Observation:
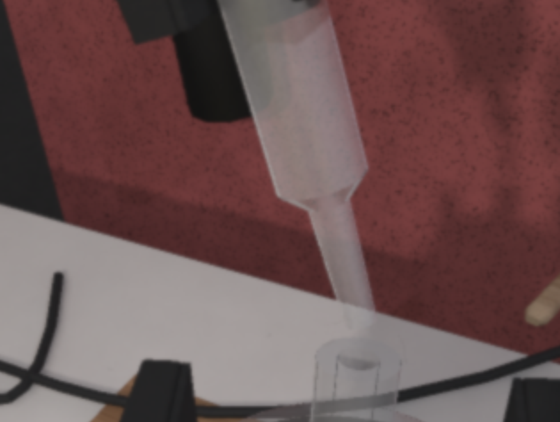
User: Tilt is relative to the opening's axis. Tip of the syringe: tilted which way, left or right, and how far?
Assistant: 19° to the right

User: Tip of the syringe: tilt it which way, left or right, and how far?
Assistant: 19° to the left
